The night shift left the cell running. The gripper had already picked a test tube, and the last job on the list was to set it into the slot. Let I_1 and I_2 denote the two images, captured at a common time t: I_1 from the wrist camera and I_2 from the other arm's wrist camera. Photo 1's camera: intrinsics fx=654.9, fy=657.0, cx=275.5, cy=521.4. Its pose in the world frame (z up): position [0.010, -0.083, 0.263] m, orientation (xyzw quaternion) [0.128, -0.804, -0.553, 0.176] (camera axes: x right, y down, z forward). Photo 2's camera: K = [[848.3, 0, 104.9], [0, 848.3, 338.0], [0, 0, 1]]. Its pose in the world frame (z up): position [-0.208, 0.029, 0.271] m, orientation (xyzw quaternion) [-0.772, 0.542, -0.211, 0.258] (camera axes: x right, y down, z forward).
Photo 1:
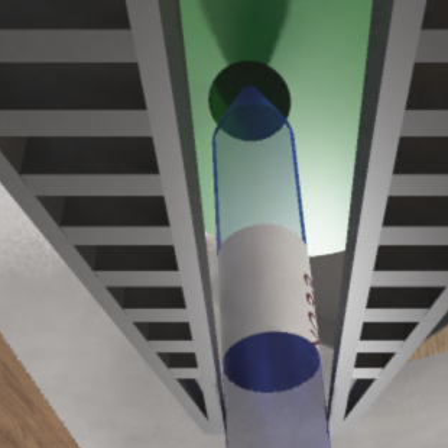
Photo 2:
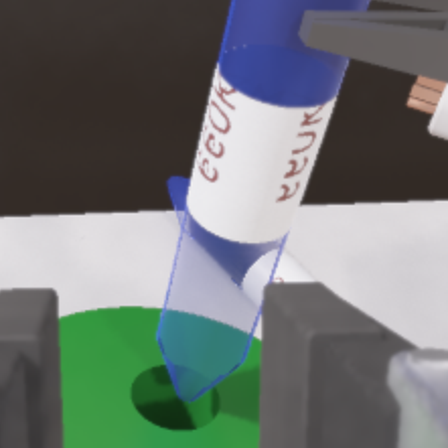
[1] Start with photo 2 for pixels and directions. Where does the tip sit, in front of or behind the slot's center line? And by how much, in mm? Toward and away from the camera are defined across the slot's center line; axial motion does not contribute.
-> Behind, 1.0 mm

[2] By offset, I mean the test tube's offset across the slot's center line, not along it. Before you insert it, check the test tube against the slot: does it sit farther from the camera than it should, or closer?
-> Farther

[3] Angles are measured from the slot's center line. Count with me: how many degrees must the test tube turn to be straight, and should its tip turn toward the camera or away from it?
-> 3.6 degrees, toward the camera.

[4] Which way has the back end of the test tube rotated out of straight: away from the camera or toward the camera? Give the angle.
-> Toward the camera, 3.6°

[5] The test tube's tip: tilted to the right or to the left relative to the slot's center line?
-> Left

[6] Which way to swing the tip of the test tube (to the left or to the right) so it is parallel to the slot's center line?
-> Right
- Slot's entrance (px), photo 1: (249, 103)
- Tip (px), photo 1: (249, 95)
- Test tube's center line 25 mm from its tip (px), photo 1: (254, 152)
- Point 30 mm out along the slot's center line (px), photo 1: (248, 172)
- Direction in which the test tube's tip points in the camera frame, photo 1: [-0.07, -0.92, 0.39]
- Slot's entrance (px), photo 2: (175, 396)
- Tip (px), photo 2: (187, 393)
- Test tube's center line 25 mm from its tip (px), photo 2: (204, 333)
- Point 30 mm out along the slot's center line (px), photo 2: (192, 317)
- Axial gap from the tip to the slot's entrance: 1.3 mm
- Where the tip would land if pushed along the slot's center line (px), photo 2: (186, 396)
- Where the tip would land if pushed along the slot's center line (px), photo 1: (249, 92)

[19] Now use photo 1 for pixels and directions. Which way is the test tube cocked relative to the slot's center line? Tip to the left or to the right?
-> Left
